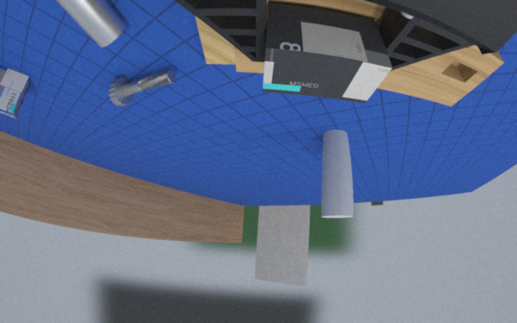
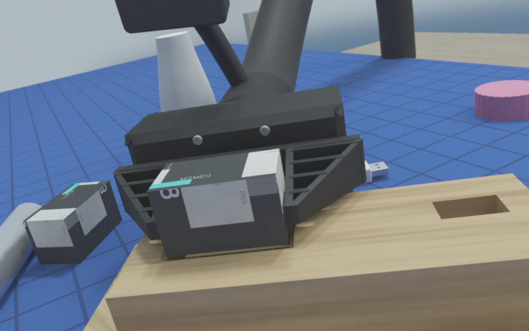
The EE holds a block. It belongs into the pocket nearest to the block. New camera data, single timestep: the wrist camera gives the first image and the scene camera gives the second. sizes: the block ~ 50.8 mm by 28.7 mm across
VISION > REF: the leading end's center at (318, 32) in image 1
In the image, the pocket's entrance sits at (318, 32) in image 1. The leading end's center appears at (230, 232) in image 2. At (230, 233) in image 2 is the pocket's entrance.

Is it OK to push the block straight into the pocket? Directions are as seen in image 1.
Yes. It's lined up and straight, so guide it straight in.
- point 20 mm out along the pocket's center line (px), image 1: (322, 60)
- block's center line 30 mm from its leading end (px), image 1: (324, 78)
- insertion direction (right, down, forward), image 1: [0.06, -0.95, 0.29]
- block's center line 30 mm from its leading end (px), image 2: (216, 169)
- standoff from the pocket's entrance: 0 mm
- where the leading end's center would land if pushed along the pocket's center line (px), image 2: (230, 232)
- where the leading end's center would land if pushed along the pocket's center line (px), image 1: (318, 32)
